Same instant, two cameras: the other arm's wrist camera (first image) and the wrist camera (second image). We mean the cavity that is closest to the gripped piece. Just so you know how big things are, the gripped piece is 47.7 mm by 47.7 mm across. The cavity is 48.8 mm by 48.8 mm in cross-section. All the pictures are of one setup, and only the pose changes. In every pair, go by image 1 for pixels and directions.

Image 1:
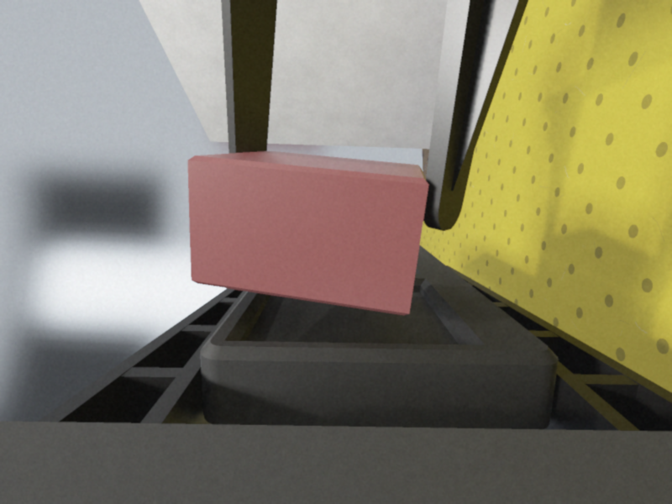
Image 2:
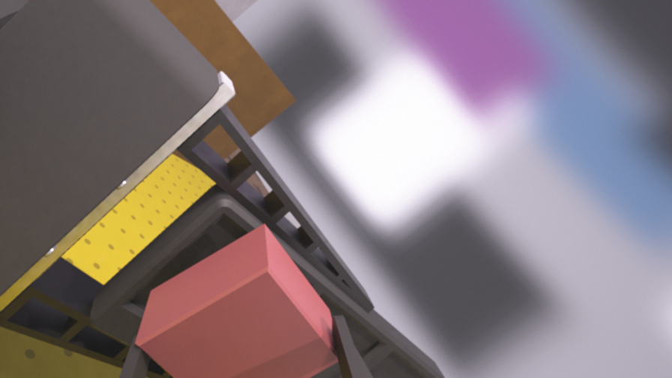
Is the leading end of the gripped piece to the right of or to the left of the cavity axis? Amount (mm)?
8 mm left

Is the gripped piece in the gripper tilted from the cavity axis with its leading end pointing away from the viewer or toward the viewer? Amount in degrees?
6 deg away

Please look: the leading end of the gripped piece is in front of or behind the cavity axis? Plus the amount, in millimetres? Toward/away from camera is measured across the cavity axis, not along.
2 mm behind

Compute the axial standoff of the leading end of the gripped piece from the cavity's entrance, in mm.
9

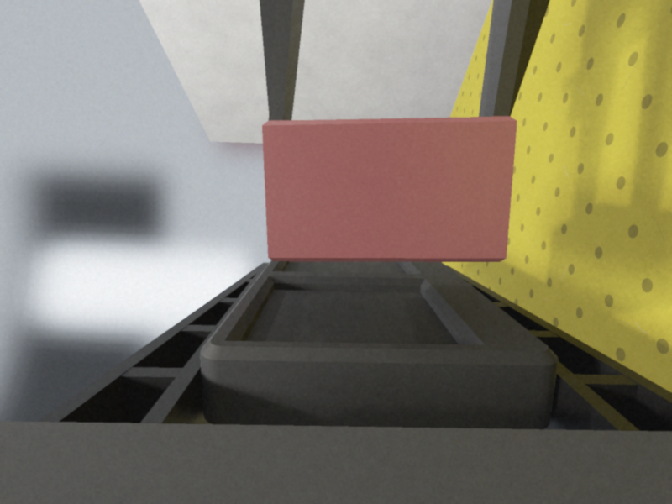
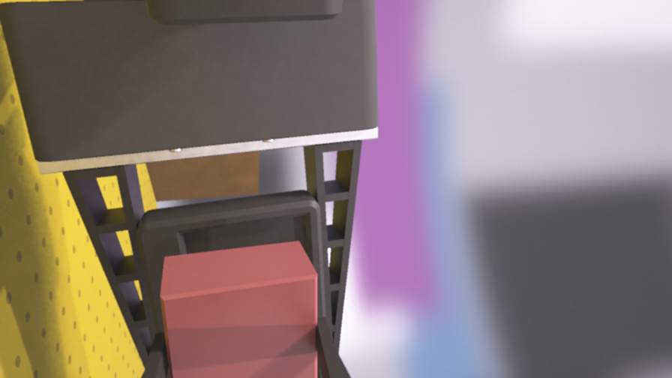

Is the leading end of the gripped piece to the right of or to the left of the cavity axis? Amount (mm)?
7 mm right

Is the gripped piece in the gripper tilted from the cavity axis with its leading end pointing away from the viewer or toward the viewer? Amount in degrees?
0 deg

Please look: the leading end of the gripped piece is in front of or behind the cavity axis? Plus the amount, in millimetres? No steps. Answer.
1 mm behind

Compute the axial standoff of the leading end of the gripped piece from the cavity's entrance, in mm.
16
